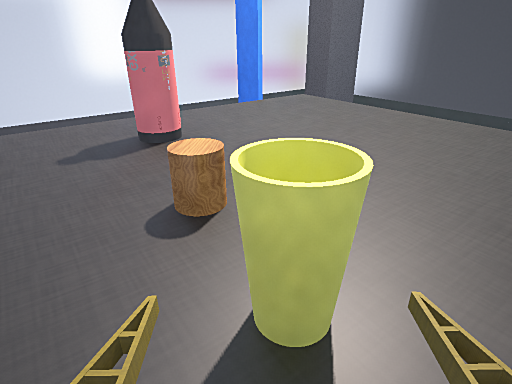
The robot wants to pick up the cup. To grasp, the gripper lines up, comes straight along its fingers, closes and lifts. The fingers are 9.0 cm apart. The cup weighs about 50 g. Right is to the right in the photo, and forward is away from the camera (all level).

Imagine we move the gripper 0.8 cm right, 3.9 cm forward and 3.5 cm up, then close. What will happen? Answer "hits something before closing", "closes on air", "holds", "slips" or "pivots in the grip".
holds

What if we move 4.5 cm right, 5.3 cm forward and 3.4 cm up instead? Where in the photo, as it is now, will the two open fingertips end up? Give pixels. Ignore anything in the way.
(277, 160) and (472, 158)

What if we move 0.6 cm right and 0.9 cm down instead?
(176, 322) and (420, 318)

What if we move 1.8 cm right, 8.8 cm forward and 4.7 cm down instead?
(231, 258) and (366, 256)

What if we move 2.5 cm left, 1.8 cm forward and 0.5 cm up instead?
(106, 262) and (331, 259)

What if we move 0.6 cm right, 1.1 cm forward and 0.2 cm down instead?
(180, 286) and (411, 282)

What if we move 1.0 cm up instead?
(155, 280) and (416, 276)

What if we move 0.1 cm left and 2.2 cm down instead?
(163, 346) and (395, 342)
